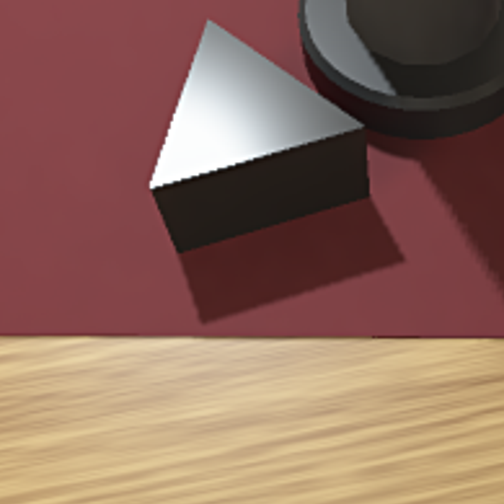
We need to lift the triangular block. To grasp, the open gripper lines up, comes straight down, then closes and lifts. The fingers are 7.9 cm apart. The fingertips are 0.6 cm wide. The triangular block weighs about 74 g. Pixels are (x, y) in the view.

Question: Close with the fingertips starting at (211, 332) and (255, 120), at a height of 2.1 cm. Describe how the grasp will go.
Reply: A finger hits the triangular block on the way in.
